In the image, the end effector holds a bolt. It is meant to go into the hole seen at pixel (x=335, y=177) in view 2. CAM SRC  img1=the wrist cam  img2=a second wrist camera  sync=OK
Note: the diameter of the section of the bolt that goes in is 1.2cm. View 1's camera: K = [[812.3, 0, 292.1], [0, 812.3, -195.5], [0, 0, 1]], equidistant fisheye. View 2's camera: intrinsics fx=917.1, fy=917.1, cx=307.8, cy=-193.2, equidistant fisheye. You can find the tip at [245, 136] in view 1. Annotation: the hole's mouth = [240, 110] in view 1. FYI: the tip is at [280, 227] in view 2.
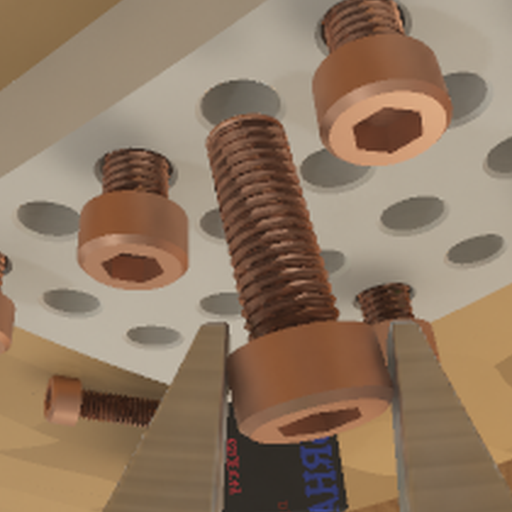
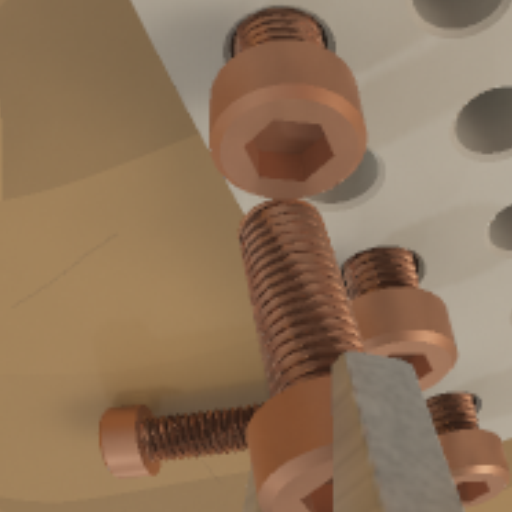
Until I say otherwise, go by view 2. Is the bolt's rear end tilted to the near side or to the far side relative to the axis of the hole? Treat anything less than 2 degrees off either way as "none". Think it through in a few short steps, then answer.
If it were straight, the bolt would be seen about 47° from end-on
It's seen about 42° from end-on
Its rear end leans 47 - 42 = 5° to the near side, so its tip points to the far side
So: near side
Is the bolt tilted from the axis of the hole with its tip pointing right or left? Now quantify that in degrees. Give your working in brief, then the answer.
Tip at [280, 227]
30 mm back along its center line: [324, 395]
If it were straight, that would be at [296, 412]
The difference has a component of 30.1 px right
At about 9.04 px/mm, that's 30.1 / 9.04 = 3.3 mm
Its rear end leans asin(3.3 / 30) = 6° that way, so its tip points left
So: left, 6 degrees
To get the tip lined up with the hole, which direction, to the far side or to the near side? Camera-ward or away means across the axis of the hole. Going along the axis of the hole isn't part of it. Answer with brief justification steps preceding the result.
View 2: tip at [280, 227], hole at [335, 177]
View 1: tip at [245, 136], hole at [240, 110]
Let g be the gap along the axis, d the offset away from view 2's camera, and s the offset to the right in view 2
s ≈ -8.7 mm
In view 2 it looks 5.8 mm out along the axis: 0.7 g + 0.71 d + 0.03 s = 5.8
In view 1 it looks 0.4 mm across the axis (right is positive): -0.89 d + 0.45 s = 0.4
Solving: g = 13.6 mm, d = -4.8 mm
So: far side
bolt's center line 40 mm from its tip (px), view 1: [311, 391]
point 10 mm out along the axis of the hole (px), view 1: [244, 157]
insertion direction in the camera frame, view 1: [-0.10, -0.47, 0.88]
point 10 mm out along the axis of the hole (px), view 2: [343, 224]
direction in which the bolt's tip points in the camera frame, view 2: [-0.18, -0.26, 0.95]
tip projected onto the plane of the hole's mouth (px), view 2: [274, 161]
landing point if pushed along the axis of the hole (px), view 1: [240, 69]
